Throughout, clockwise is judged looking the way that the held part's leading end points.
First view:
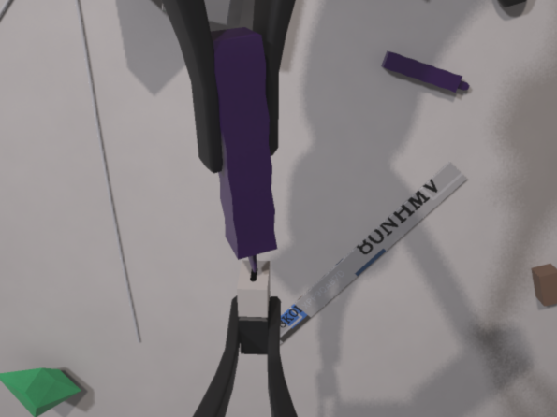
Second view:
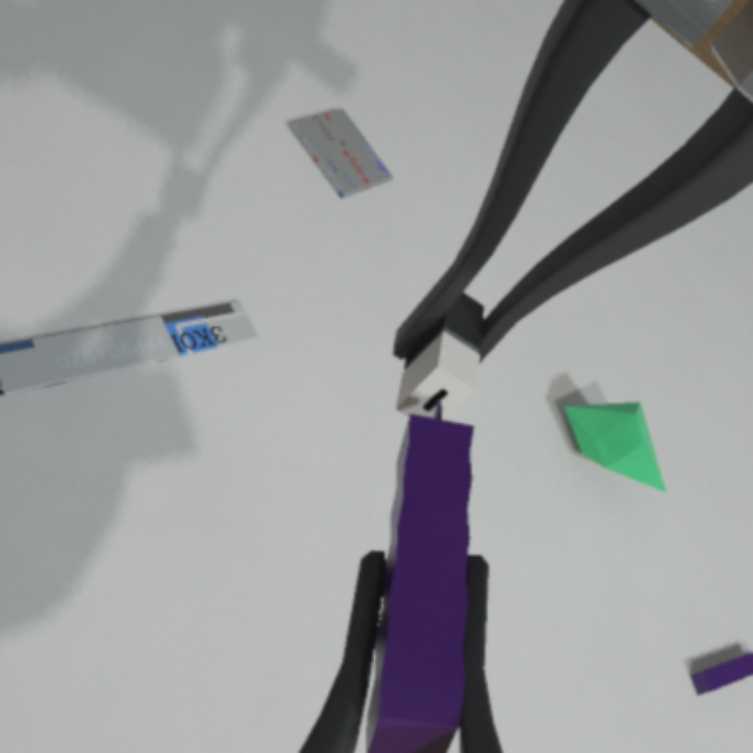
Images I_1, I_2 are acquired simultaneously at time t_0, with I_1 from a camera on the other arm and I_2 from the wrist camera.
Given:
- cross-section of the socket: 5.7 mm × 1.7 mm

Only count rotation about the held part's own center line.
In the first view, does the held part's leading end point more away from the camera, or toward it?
away
